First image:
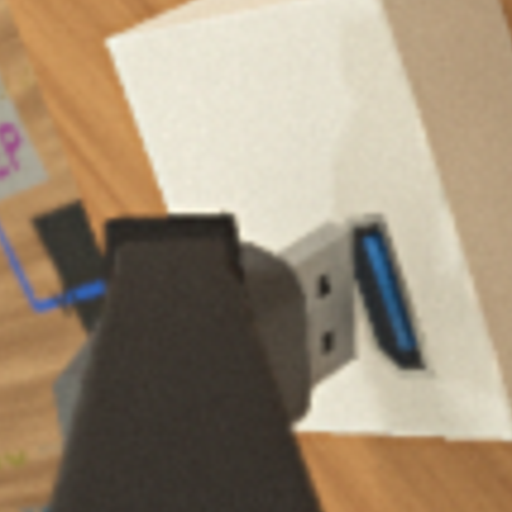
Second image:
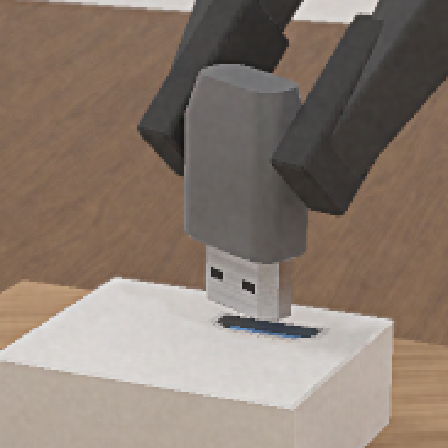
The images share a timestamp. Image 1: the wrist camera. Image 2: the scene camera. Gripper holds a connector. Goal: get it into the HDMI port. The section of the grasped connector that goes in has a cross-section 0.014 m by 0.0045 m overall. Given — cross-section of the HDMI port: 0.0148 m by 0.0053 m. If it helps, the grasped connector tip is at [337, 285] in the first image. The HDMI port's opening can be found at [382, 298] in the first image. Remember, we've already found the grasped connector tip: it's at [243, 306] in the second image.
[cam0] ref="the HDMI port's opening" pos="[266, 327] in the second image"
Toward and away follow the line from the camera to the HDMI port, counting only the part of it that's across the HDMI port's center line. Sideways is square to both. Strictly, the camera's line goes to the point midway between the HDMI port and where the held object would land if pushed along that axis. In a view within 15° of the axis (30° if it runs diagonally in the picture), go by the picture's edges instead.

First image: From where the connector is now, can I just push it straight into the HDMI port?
No. Swing the connector's back end 3 degrees nearer to the camera, pivoting on its tip. Twist it 22 degrees anticlockwise, as seen from its back end. Move the connector 3.2 mm toward the bottom of the picture and 0.6 mm nearer to the camera. Then slide it straight in.
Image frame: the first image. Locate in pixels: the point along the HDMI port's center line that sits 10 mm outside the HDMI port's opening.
[312, 343]
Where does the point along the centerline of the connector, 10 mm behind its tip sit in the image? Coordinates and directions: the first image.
[263, 334]
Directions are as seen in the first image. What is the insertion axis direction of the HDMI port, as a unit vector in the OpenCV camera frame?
[0.73, -0.44, 0.53]
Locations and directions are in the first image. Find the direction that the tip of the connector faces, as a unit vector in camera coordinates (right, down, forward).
[0.74, -0.47, 0.49]
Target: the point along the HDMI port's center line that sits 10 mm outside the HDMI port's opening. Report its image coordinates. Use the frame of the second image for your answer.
[267, 257]
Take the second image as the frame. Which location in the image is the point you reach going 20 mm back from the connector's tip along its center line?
[246, 162]
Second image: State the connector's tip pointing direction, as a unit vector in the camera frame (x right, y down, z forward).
[-0.05, 0.83, 0.55]
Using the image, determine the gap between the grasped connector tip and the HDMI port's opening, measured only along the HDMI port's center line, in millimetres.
3.3 mm
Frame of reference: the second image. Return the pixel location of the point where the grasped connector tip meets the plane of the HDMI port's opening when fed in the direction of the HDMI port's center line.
[243, 328]
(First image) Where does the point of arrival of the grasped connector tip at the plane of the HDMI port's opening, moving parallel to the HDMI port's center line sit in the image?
[360, 271]
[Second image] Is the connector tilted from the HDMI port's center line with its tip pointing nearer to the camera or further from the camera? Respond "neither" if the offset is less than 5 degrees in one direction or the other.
neither
